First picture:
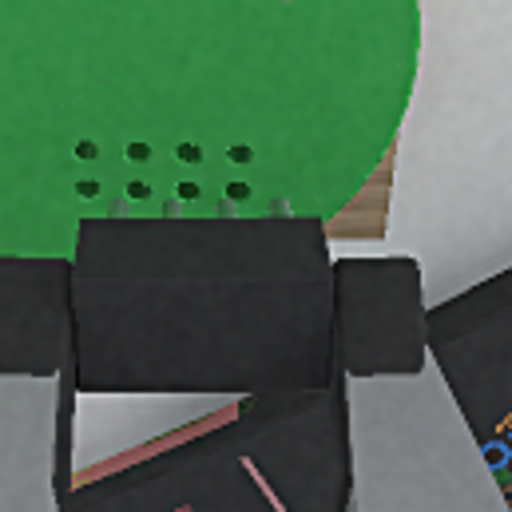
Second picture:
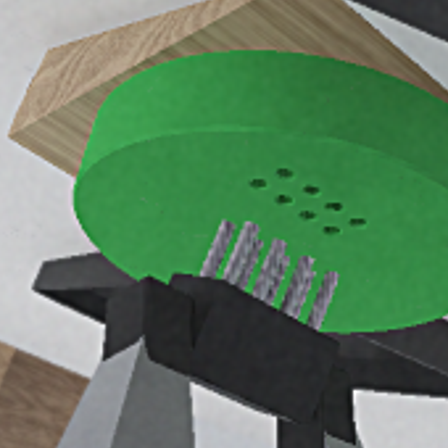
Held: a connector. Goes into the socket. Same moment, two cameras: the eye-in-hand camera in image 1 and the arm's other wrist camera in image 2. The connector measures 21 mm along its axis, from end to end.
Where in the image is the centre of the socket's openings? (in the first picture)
[162, 173]
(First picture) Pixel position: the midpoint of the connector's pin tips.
[199, 231]
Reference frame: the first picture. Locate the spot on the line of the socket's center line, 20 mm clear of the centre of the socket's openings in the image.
[158, 315]
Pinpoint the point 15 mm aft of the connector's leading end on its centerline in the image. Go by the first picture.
[202, 306]
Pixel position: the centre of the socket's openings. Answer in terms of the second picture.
[310, 204]
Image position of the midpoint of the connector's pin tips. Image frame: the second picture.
[282, 249]
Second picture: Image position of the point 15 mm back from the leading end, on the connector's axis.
[239, 353]
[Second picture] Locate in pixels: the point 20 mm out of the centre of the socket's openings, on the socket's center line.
[288, 337]
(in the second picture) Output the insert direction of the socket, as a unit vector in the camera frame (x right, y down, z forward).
[0.18, -0.78, 0.61]
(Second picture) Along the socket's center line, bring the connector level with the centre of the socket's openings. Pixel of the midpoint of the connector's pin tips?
[291, 192]
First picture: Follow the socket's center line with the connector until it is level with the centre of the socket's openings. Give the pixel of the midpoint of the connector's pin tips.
[198, 173]
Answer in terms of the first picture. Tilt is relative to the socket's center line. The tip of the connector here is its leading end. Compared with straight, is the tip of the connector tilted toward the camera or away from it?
The tip is tilted 16.9° away from the camera.
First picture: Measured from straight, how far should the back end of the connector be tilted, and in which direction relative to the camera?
16.9°, away from the camera
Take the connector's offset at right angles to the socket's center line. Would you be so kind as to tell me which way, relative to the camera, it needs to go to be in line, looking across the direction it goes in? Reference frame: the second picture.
Away from the camera
